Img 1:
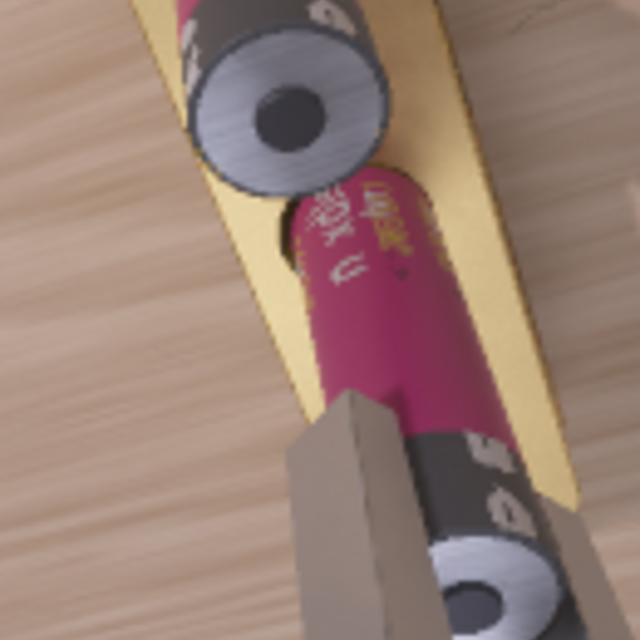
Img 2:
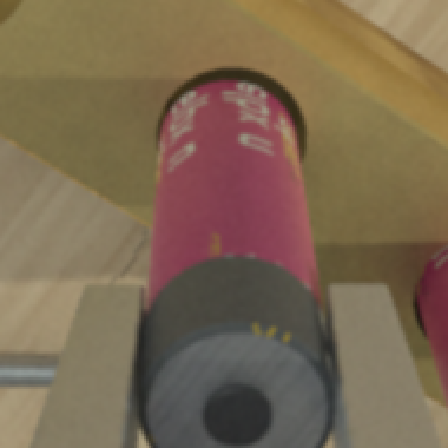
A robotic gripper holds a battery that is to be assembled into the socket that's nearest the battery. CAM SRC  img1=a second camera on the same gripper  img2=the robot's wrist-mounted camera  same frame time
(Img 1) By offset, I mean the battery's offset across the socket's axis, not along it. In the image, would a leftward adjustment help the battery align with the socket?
Yes
